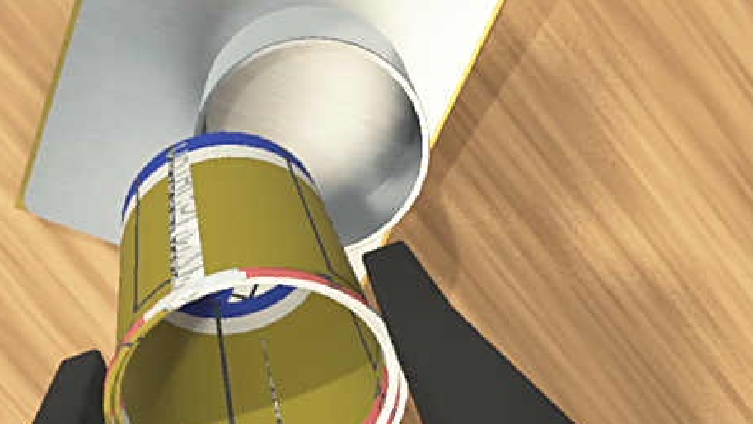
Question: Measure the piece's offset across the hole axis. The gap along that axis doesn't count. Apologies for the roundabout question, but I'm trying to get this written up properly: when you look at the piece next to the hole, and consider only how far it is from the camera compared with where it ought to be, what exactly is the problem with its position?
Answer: It's too far from the camera

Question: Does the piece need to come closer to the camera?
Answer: Yes.

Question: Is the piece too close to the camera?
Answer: No.

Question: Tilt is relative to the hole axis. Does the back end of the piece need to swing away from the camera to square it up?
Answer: No

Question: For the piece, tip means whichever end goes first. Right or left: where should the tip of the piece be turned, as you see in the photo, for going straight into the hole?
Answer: right

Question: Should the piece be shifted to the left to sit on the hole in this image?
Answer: No

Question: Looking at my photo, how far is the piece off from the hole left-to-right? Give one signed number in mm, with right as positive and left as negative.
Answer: -19.0 mm
